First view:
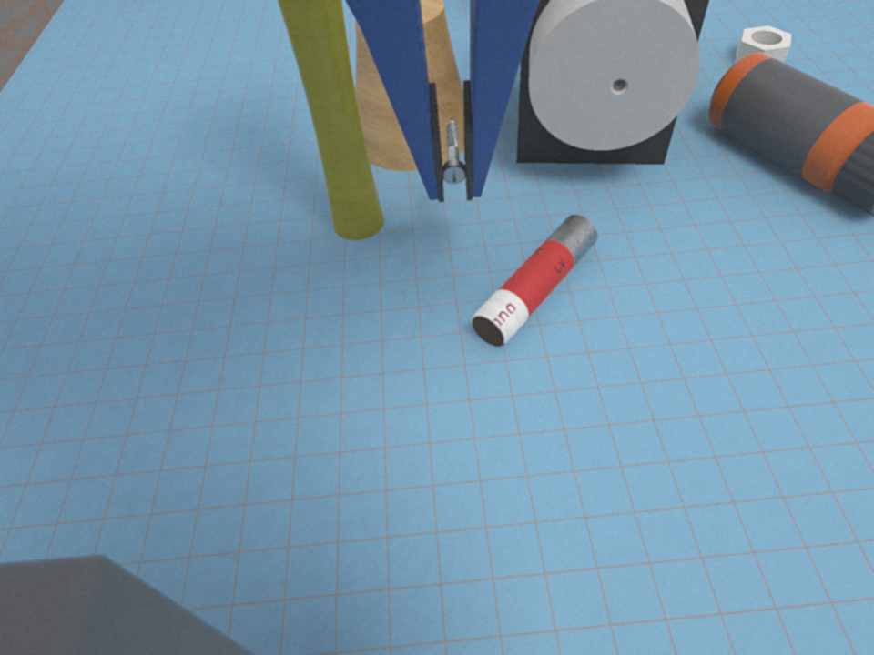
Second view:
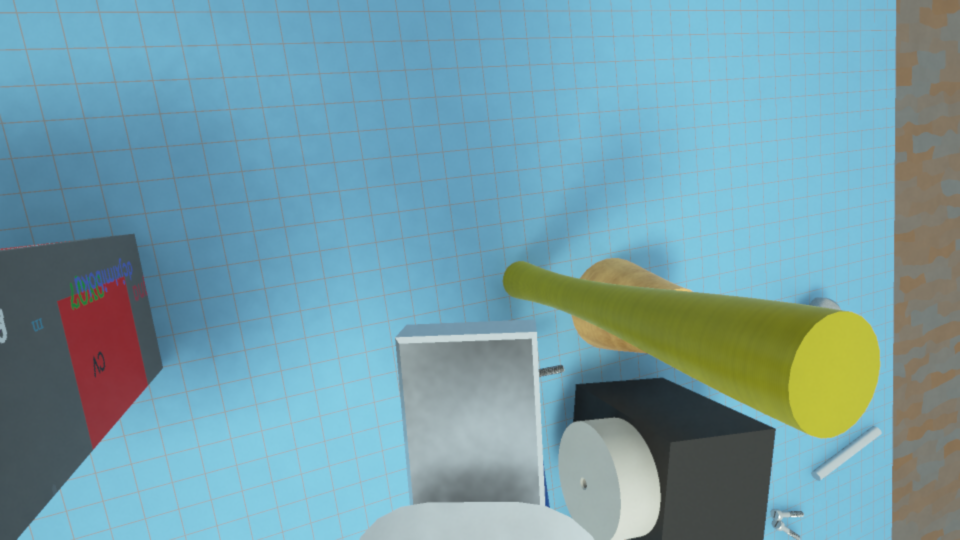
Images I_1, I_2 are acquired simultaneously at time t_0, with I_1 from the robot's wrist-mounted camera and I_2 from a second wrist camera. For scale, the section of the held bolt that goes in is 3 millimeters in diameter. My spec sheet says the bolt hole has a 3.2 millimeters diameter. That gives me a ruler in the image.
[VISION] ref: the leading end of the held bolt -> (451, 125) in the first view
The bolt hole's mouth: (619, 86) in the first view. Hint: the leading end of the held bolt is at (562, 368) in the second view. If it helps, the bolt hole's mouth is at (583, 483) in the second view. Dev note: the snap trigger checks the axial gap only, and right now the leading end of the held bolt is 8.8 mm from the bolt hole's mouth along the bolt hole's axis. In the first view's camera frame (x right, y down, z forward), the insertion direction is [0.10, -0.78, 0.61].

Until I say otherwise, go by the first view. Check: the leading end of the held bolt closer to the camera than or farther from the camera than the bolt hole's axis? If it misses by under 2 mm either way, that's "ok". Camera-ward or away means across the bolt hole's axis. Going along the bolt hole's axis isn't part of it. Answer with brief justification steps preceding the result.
The first view: tip at (451, 125), bolt hole at (619, 86)
The second view: tip at (562, 368), bolt hole at (583, 483)
Let g be the gap along the axis, d the offset away from the first view's camera, and s the offset to the right in the first view
s ≈ -42.9 mm
In the first view it looks -1.3 mm out along the axis: 0.52 g + 0.83 d + 0.2 s = -1.3
In the second view it looks -1.1 mm out along the axis: 0.87 g + 0.43 d + 0.24 s = -1.1
Solving: g = 9.0 mm, d = 3.1 mm
Answer: farther
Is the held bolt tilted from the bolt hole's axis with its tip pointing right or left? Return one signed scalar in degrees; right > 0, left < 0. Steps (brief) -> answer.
Tip at (451, 125)
20 mm back along its center line: (454, 172)
If it were straight, that would be at (444, 173)
The difference has a component of 9.7 px right
At about 4.09 px/mm, that's 9.7 / 4.09 = 2.4 mm
Its back end leans asin(2.4 / 20) = 7° that way, so its tip points left
Answer: -7
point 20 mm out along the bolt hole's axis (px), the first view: (626, 132)
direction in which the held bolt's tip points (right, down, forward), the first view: [-0.01, -0.78, 0.63]
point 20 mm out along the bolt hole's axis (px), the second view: (535, 491)
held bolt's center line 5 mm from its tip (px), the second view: (550, 370)
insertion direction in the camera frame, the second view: [0.94, 0.01, 0.35]
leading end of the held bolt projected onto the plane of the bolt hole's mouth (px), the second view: (583, 367)
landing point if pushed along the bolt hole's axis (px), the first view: (454, 106)
